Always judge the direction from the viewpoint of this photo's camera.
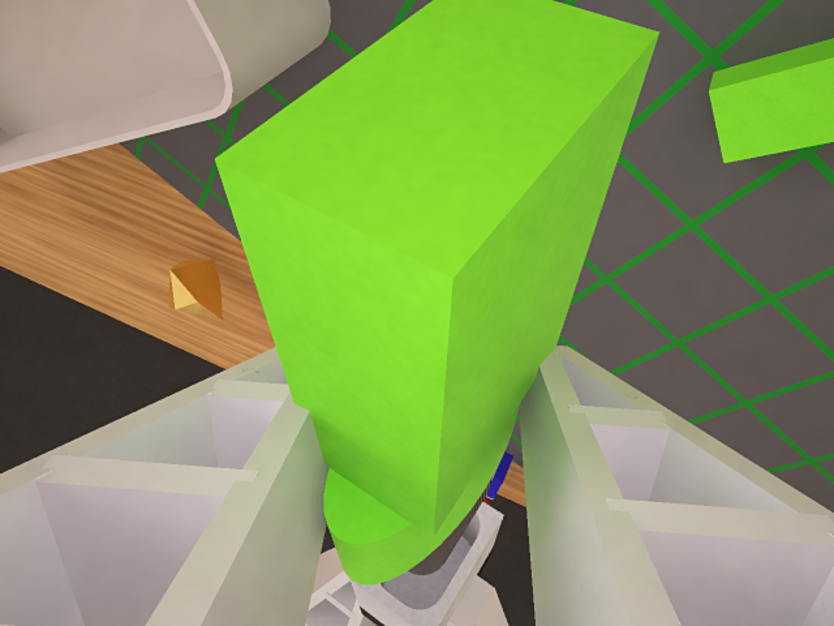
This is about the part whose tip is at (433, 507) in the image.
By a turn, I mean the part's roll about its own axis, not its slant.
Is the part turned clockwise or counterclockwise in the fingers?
Clockwise
